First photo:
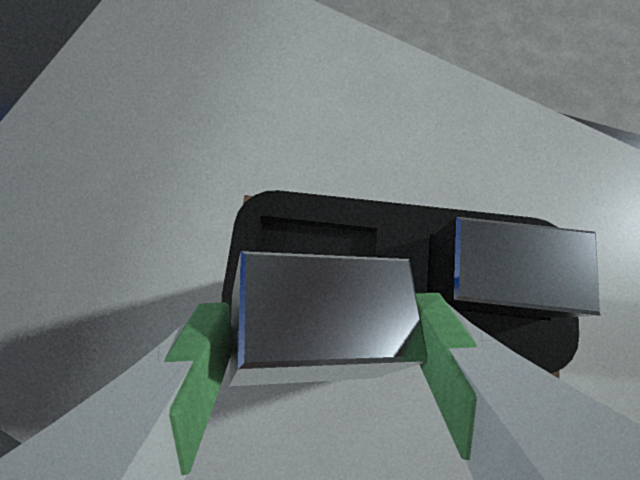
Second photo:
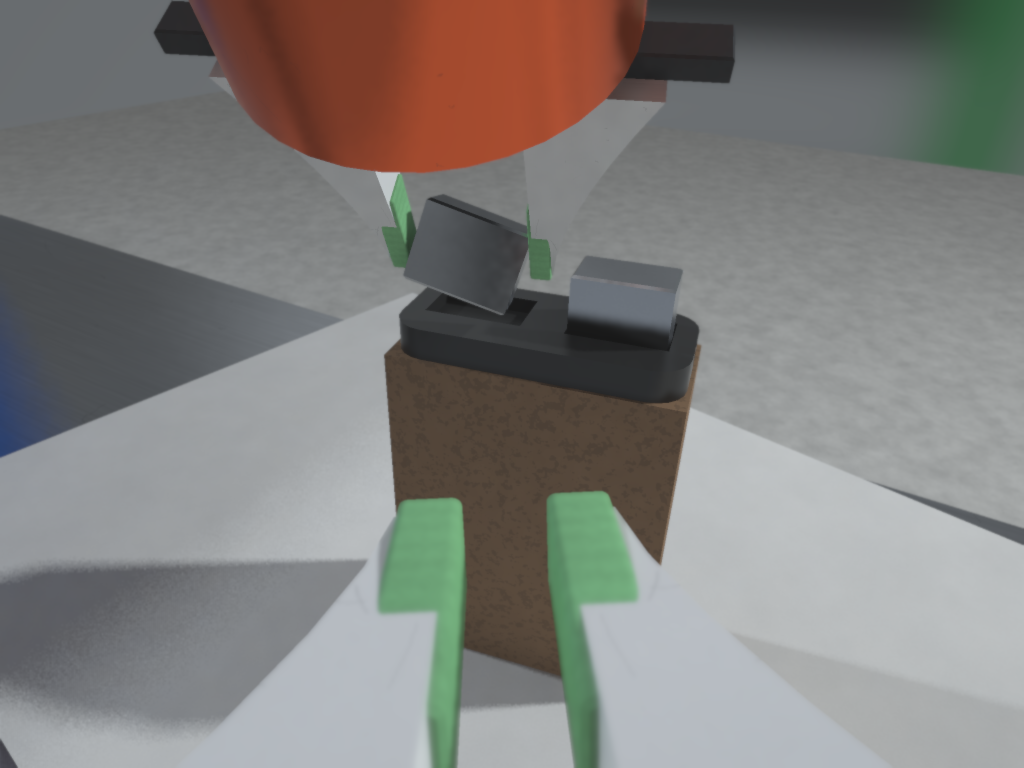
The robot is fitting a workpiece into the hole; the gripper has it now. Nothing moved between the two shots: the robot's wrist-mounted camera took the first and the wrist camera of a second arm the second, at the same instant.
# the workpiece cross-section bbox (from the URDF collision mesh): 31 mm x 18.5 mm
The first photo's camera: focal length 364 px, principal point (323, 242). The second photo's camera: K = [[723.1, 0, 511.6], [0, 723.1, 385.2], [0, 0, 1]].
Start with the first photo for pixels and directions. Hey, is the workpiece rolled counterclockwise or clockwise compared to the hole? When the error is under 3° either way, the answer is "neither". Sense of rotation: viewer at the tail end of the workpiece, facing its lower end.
Counterclockwise
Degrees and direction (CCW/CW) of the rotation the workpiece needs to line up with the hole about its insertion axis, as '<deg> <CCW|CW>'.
9 CW
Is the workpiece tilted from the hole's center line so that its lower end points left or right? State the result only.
Left
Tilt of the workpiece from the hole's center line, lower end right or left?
Left
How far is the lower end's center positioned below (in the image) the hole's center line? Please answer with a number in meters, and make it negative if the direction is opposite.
0.0206
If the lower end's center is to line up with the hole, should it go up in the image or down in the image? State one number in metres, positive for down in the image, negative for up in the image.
-0.0206
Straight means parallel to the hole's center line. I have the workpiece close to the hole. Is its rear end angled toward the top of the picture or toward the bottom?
Top
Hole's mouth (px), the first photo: (314, 257)
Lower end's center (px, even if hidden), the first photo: (303, 337)
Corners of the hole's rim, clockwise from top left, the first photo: (260, 215), (377, 227), (371, 301), (249, 287)
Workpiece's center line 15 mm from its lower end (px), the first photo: (321, 319)
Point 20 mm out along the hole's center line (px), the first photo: (313, 239)
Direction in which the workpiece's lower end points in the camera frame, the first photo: [-0.28, 0.44, 0.85]
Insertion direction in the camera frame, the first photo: [-0.01, 0.22, 0.97]
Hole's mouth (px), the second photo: (482, 305)
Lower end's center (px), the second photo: (458, 291)
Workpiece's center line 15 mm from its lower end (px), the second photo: (474, 243)
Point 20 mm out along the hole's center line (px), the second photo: (482, 248)
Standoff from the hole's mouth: 0.0136 m
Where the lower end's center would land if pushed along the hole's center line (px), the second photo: (459, 332)
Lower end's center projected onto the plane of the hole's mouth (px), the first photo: (305, 336)
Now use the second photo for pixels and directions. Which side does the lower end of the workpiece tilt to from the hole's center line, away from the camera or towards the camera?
Towards
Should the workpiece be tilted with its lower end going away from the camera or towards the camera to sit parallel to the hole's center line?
Away
